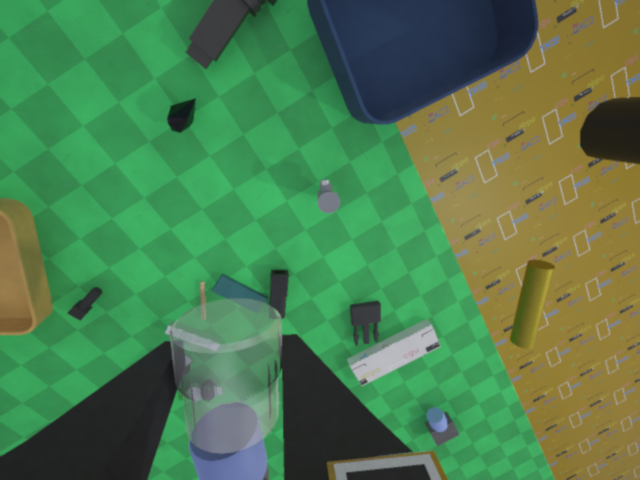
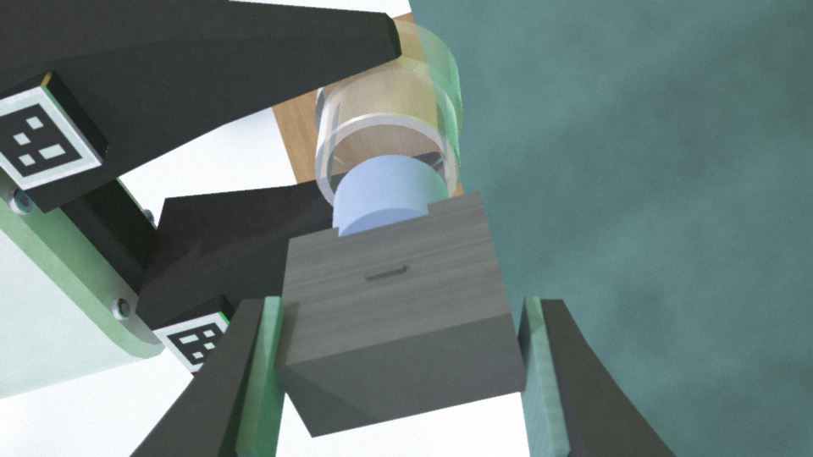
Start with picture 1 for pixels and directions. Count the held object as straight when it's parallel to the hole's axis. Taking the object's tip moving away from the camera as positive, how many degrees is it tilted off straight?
-4°
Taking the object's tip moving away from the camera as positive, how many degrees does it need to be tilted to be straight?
4°
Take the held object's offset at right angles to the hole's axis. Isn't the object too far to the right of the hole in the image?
No
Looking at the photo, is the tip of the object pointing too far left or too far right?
It's pointing too far left.
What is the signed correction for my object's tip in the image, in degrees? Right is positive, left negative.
8°
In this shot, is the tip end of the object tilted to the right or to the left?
It's tilted to the left.
